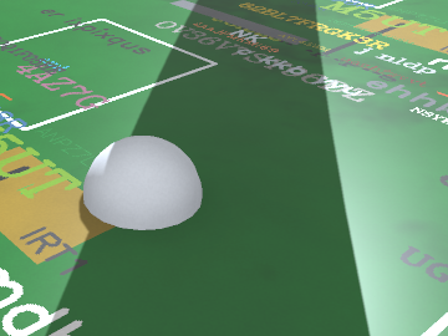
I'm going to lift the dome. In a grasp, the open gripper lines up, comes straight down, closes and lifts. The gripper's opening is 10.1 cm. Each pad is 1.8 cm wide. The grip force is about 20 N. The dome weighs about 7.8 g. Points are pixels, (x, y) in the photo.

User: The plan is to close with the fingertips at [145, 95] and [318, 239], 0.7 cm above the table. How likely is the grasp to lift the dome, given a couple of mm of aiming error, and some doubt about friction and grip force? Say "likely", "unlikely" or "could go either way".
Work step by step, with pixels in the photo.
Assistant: Way in: clear.
Between the pads: nothing. They close 0.1 cm to the side of it.
Answer: unlikely
